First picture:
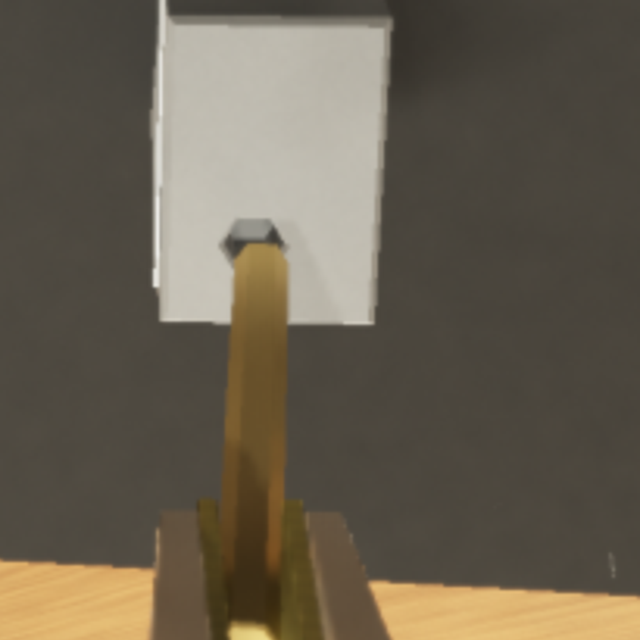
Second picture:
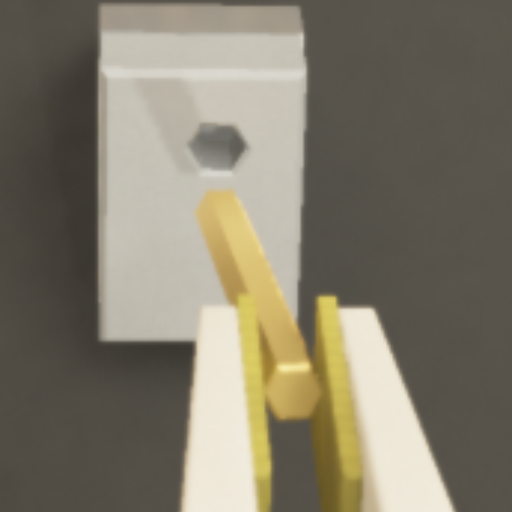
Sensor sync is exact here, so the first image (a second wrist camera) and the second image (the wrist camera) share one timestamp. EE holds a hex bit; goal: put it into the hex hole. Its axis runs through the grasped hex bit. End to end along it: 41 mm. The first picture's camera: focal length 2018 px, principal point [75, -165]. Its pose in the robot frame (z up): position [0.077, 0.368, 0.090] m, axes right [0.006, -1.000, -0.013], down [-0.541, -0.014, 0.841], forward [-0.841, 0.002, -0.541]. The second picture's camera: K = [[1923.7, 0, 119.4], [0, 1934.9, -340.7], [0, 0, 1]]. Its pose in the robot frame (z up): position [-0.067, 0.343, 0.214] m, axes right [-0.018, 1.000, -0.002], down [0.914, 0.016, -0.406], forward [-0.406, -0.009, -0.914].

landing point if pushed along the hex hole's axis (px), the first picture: [255, 222]
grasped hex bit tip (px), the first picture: [261, 259]
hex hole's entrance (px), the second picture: [217, 150]
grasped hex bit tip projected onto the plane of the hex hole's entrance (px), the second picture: [216, 170]
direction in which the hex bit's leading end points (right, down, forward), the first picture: [0.11, -0.50, 0.86]
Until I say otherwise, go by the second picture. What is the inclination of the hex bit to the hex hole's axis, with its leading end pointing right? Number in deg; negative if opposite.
-7
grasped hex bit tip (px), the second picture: [219, 210]
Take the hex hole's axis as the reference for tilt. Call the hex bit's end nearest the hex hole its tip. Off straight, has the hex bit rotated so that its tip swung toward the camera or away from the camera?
Away from the camera
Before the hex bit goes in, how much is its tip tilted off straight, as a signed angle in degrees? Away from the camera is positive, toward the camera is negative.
+13°
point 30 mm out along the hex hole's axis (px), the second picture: [231, 340]
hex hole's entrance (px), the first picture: [254, 245]
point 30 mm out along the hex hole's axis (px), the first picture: [283, 429]
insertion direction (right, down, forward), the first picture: [0.01, -0.29, 0.96]
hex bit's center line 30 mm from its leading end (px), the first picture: [251, 528]
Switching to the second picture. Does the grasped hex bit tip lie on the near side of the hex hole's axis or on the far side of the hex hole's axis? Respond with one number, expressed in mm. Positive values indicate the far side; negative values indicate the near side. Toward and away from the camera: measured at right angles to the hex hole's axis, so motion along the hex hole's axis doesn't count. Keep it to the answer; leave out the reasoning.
2
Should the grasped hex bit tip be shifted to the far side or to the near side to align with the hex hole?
near side
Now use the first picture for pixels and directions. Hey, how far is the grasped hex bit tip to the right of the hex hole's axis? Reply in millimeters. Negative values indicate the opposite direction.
0
